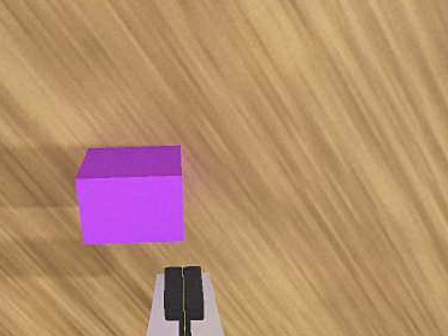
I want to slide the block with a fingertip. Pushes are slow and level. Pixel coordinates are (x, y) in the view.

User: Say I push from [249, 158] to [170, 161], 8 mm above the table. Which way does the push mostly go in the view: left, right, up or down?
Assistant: left

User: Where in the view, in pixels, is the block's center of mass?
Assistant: [134, 192]

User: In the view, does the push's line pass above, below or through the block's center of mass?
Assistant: Above it

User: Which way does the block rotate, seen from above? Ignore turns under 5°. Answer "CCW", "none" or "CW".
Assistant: CCW
